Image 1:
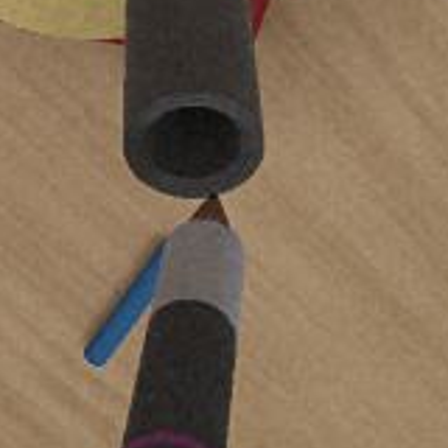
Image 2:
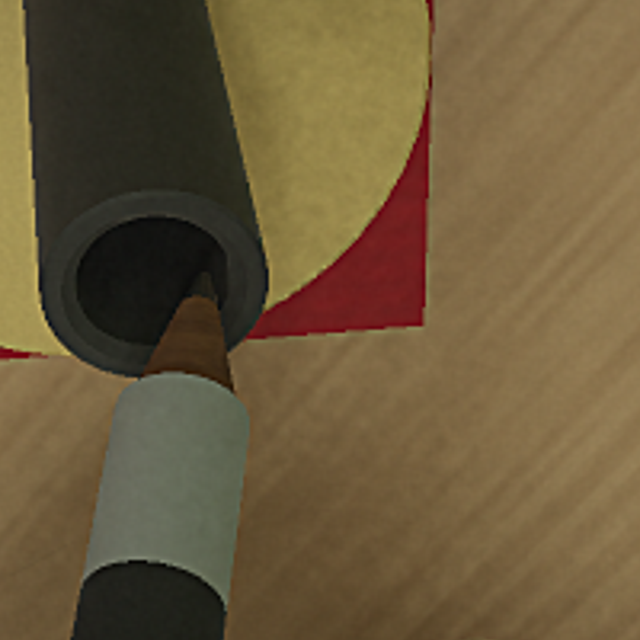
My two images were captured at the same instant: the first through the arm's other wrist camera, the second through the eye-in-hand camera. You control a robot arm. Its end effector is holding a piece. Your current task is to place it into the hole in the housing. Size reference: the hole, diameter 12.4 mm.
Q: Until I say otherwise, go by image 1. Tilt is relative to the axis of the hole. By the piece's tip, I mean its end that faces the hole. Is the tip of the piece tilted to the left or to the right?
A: The tip is tilted to the right.
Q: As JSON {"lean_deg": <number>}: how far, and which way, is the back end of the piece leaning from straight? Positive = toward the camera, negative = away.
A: {"lean_deg": 15}
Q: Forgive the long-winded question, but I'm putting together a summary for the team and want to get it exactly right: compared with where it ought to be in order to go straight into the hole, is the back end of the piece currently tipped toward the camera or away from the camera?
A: Toward
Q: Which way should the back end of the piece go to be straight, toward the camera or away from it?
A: Away from the camera, by 15°.
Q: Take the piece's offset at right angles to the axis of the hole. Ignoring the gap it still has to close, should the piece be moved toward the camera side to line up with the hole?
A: Yes
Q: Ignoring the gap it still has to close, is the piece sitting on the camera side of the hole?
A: No
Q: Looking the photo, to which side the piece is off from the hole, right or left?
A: Right
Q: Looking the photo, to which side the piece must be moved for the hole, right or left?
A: Left
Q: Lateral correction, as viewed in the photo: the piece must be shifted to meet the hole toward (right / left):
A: Left
